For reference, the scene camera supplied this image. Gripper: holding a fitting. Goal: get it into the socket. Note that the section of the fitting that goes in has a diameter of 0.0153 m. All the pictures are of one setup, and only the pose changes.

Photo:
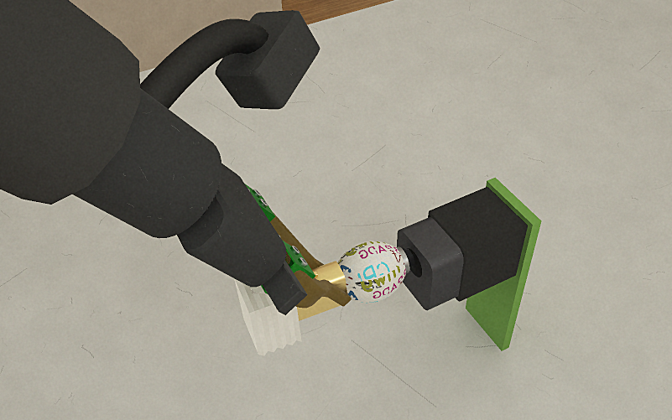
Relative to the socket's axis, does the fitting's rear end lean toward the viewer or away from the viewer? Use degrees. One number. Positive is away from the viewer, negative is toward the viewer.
4
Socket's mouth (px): (413, 262)
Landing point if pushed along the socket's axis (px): (412, 256)
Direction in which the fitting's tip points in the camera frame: [0.92, -0.31, 0.22]

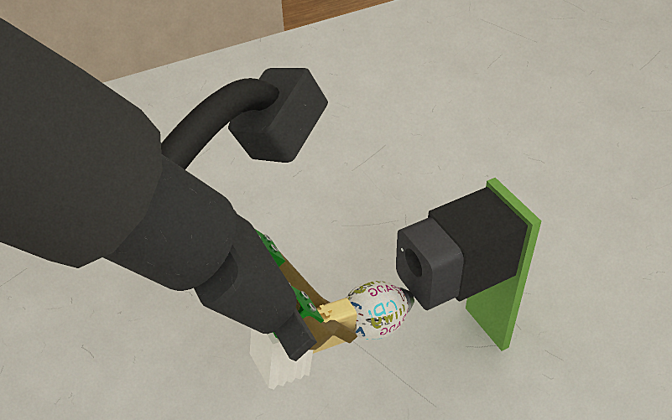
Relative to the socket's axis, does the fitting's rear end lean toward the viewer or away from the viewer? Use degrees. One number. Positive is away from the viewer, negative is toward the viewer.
-9
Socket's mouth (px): (413, 262)
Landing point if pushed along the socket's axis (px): (411, 297)
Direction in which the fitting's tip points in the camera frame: [0.88, -0.24, 0.42]
